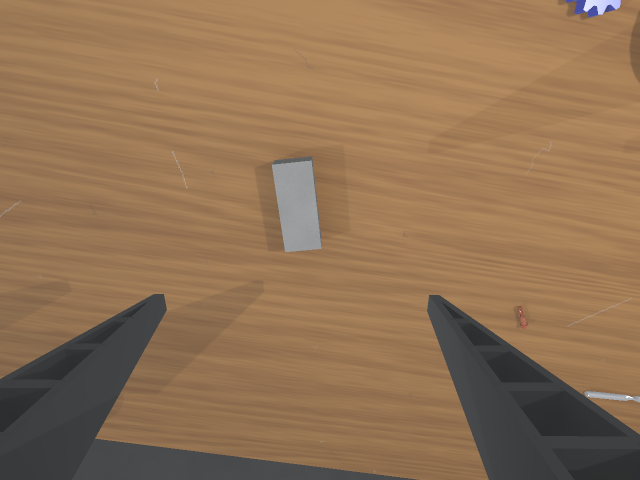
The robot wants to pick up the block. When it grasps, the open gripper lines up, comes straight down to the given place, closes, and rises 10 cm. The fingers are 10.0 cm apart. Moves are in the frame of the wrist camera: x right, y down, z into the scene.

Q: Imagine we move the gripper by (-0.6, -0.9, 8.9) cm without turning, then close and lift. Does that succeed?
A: No.

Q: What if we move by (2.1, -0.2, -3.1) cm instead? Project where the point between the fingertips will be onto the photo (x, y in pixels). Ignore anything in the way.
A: (360, 312)

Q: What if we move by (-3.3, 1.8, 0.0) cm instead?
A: (210, 350)

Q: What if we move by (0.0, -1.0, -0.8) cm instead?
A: (294, 279)

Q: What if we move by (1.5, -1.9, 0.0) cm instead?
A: (335, 252)
